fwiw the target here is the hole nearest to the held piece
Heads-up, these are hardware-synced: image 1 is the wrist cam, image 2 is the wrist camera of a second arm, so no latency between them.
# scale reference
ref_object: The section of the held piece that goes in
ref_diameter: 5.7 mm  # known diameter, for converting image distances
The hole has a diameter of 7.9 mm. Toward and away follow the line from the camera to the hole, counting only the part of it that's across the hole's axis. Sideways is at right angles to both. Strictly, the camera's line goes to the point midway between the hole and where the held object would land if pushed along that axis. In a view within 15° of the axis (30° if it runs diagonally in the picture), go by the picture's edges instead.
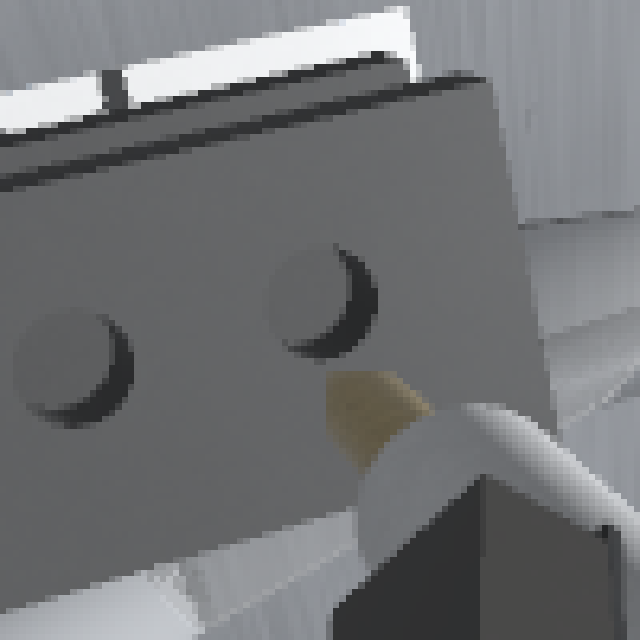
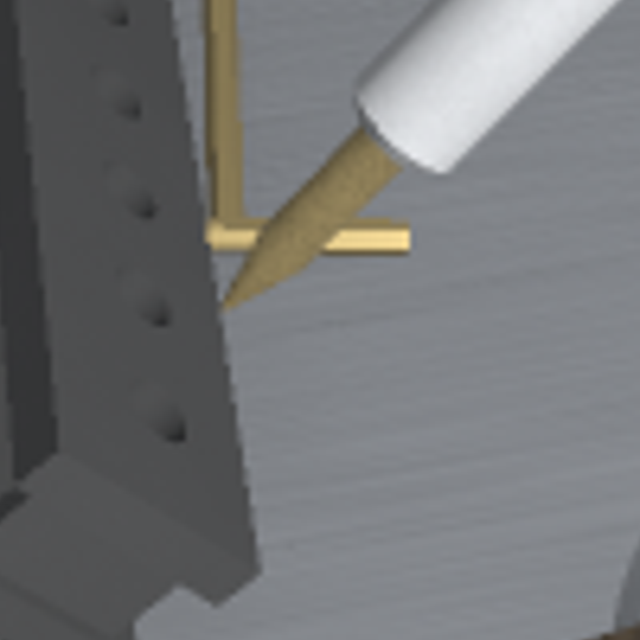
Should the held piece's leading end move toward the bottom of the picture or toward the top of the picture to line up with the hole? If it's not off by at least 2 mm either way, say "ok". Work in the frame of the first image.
up
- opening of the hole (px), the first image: (321, 303)
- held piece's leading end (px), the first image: (333, 377)
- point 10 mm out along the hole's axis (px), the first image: (370, 329)
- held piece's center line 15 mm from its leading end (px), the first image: (402, 448)
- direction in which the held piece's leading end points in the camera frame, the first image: [-0.44, -0.34, 0.83]
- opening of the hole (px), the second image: (158, 410)
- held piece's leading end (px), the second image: (223, 308)
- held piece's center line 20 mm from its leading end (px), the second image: (358, 170)
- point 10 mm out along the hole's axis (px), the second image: (229, 351)
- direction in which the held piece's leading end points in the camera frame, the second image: [-0.64, 0.64, 0.42]
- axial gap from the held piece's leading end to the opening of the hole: 11.7 mm
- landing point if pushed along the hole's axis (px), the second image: (141, 376)
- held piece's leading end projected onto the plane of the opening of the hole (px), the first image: (278, 343)
